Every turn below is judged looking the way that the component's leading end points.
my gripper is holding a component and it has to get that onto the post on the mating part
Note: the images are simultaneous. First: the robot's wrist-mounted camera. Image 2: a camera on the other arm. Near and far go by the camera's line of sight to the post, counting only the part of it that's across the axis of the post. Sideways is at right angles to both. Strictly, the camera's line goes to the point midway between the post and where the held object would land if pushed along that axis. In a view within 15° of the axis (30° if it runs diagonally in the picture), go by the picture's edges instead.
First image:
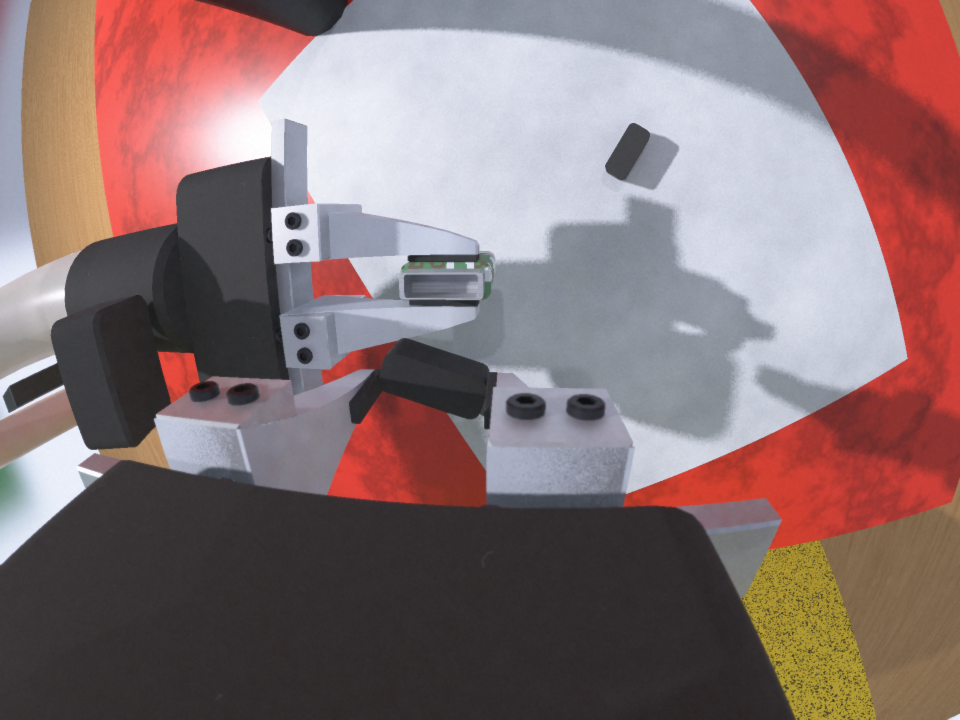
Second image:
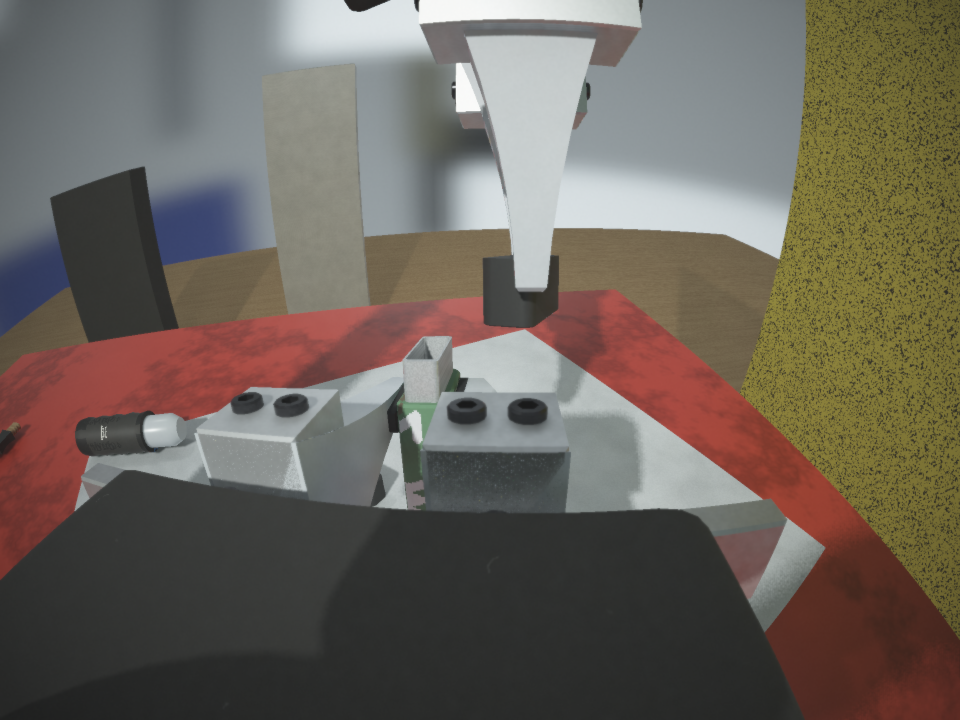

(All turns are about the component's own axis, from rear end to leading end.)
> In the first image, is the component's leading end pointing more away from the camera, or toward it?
away
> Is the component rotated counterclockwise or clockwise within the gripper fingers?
clockwise
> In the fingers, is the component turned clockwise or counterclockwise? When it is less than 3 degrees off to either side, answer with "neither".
clockwise
